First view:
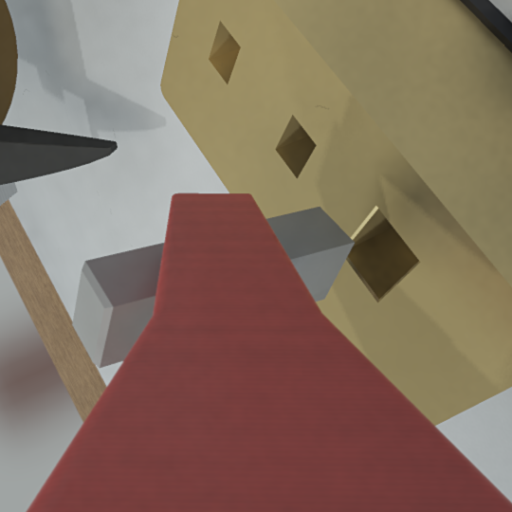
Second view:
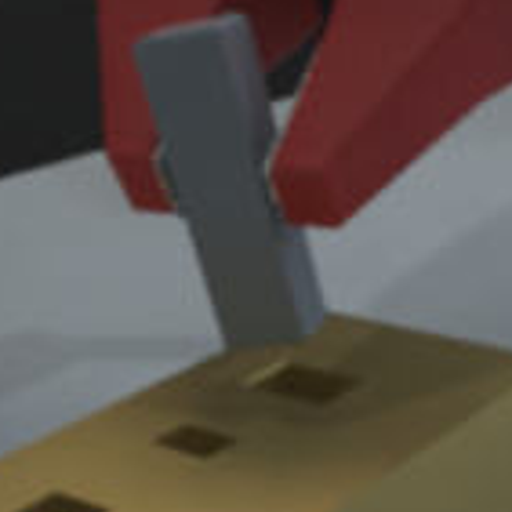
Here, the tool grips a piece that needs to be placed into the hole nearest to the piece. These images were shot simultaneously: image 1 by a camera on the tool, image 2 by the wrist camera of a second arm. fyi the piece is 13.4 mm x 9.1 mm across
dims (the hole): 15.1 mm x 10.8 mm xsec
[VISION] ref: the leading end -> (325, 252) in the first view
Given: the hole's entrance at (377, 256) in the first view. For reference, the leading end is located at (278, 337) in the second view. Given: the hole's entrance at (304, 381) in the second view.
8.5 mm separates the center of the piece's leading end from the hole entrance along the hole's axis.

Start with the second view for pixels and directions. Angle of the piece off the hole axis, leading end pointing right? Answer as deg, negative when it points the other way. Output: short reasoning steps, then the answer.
Leading end at (278, 337)
30 mm back along its center line: (219, 136)
If it were straight, that would be at (262, 132)
The difference has a component of 43.0 px left
At about 7.25 px/mm, that's 43.0 / 7.25 = 5.9 mm
Its tail end leans asin(5.9 / 30) = 11° that way, so its leading end points right
Answer: 11

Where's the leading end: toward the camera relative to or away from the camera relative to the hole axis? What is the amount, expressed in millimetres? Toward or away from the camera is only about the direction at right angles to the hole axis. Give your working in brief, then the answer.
The second view: leading end at (278, 337), hole at (304, 381)
The first view: leading end at (325, 252), hole at (377, 256)
Let g be the gap along the axis, d the offset away from the second view's camera, and s the offset to the right in the second view
s ≈ -3.4 mm
In the second view it looks 6.9 mm out along the axis: 0.93 g + 0.38 d = 6.9
In the first view it looks 6.9 mm out along the axis: 0.81 g - 0.47 d + 0.35 s = 6.9
Solving: g = 8.5 mm, d = -2.6 mm
Answer: 2.6 mm toward

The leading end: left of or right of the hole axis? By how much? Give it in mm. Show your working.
Leading end at (278, 337), hole at (304, 381)
Gap along the axis ≈ 8.5 mm
Pushed straight in, it lands at (282, 389)
Its miss has a component of 22.2 px left
Scale that way ≈ 6.52 px/mm
Offset = 22.2 / 6.52 = 3.4 mm
Answer: 3.4 mm left

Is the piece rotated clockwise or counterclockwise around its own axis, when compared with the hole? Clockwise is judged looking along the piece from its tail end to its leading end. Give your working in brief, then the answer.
Across its leading end, its midline runs from (243, 340) to (313, 333)
Matched to the hole, that would run from (249, 336) to (308, 337)
So it's rolled about 15° counterclockwise
Answer: counterclockwise

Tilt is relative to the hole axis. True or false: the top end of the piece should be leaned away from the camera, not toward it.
False

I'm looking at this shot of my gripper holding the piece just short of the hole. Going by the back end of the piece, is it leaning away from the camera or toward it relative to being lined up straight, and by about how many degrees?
Away from the camera, 3°
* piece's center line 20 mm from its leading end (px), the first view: (229, 278)
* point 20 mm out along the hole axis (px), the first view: (283, 301)
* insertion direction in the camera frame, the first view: [0.88, -0.37, 0.31]
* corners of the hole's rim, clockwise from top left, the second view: (243, 383), (287, 361), (364, 380), (322, 403)
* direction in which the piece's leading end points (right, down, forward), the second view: [0.21, 0.86, 0.47]
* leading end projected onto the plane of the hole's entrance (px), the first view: (364, 234)
